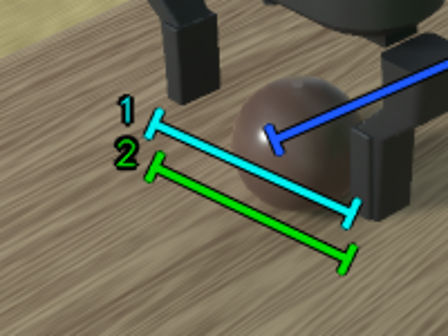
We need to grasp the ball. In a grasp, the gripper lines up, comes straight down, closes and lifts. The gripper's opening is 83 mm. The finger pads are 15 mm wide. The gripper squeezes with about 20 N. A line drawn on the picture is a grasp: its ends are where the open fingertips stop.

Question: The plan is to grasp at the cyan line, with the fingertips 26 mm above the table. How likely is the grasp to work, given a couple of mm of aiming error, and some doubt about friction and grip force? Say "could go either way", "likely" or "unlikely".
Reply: unlikely
